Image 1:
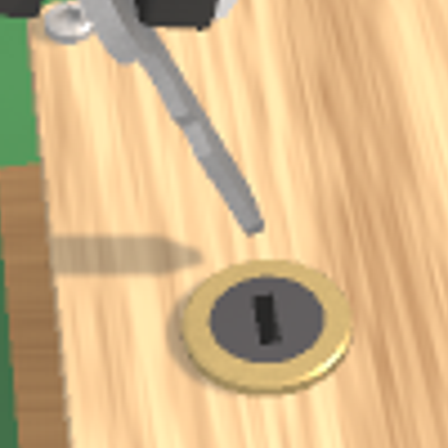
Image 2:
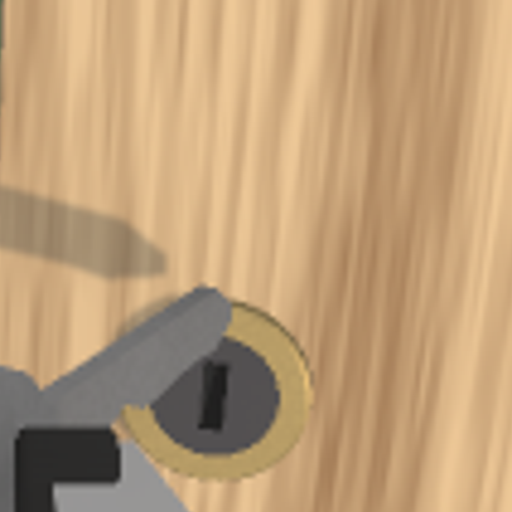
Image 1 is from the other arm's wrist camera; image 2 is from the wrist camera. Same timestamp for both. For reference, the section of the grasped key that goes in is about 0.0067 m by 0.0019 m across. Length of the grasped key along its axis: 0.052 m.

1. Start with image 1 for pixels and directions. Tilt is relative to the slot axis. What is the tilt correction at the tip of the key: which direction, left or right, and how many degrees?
Left, 20°
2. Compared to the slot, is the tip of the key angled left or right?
Right.
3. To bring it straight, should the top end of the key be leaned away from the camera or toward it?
Lean it 2 degrees away from the camera.
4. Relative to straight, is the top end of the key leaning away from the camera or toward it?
It leans 2 degrees toward the camera.
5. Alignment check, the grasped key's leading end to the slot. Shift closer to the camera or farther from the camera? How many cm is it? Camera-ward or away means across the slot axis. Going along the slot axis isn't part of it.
Closer, 1.1 cm
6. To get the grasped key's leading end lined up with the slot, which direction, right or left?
Right
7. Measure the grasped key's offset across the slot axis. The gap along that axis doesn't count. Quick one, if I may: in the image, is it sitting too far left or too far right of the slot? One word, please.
left
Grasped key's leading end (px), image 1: (256, 227)
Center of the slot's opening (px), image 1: (266, 319)
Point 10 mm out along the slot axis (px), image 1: (264, 257)
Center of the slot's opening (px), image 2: (213, 396)
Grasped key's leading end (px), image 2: (221, 311)
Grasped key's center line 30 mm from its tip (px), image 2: (52, 430)
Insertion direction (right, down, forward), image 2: [0.26, -0.27, 0.93]
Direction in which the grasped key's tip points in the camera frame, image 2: [0.58, -0.21, 0.79]
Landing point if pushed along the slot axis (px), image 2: (226, 295)
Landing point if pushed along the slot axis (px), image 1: (257, 249)
